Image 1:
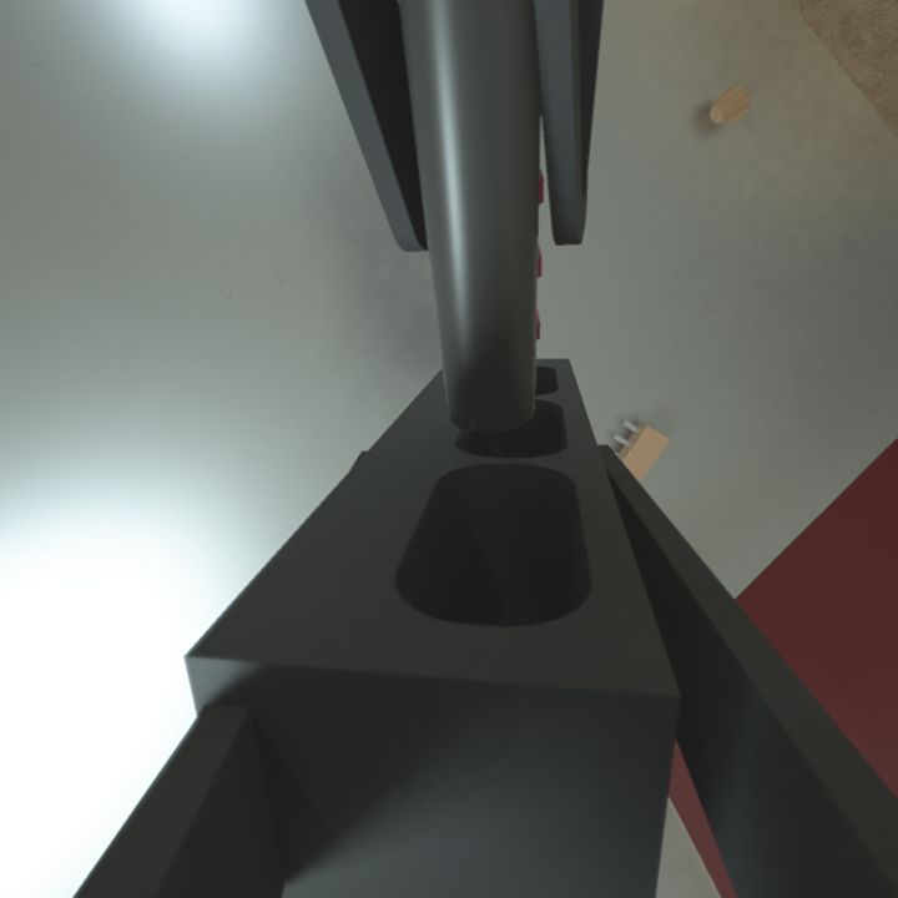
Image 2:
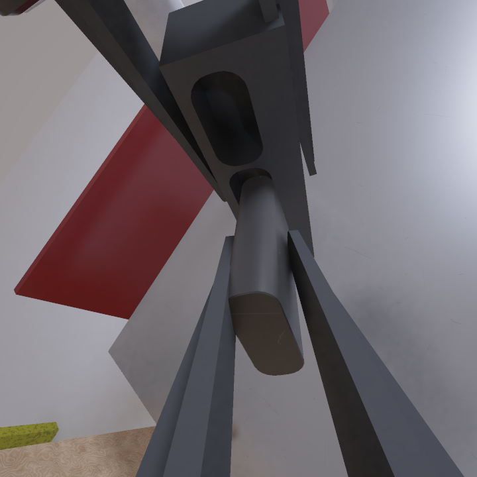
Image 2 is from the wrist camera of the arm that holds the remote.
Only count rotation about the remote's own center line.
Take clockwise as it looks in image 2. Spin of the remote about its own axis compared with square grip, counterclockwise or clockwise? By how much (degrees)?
14 degrees counterclockwise
